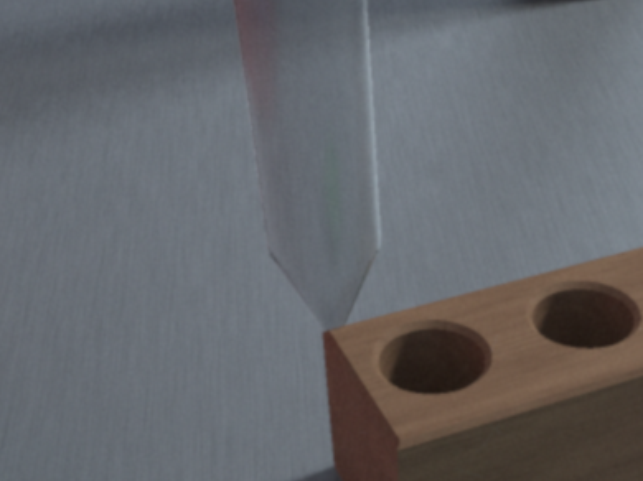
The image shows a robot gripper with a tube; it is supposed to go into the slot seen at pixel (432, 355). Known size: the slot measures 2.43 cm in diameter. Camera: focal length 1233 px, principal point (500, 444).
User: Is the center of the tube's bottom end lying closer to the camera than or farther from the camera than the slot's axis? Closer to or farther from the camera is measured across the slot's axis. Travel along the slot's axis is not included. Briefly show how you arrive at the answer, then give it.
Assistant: Bottom at (332, 322), slot at (432, 355)
Gap along the axis ≈ 16.8 mm
Pushed straight in, it lands at (337, 384)
Its miss has a component of 24.6 px closer to the camera
Scale that way ≈ 2.82 px/mm
Offset = 24.6 / 2.82 = 8.7 mm
So: Closer
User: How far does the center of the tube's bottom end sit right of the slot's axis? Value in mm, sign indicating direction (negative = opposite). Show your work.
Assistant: Bottom at (332, 322), slot at (432, 355)
Gap along the axis ≈ 16.8 mm
Pushed straight in, it lands at (337, 384)
Its miss has a component of 95.8 px left
Scale that way ≈ 4.53 px/mm
Offset = 95.8 / 4.53 = 21.1 mm
So: -21.1
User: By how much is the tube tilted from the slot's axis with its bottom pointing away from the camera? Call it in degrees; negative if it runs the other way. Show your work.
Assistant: If it were straight, the tube would be seen about 54° from end-on
It's seen about 52° from end-on
Its back end leans 54 - 52 = 2° closer to the camera, so its bottom points farther from the camera
So: +2
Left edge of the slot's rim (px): (378, 357)
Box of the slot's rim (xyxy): [378, 323, 485, 390]
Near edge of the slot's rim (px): (435, 390)
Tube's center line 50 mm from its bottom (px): (310, 106)
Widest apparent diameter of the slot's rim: 108 px
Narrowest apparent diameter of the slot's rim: 66 px
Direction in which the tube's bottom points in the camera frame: [-0.02, 0.71, 0.70]
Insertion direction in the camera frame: [-0.03, 0.74, 0.67]
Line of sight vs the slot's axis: 52 deg
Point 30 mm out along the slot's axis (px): (430, 242)
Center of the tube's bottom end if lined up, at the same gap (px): (431, 294)
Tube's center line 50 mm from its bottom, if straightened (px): (314, 100)
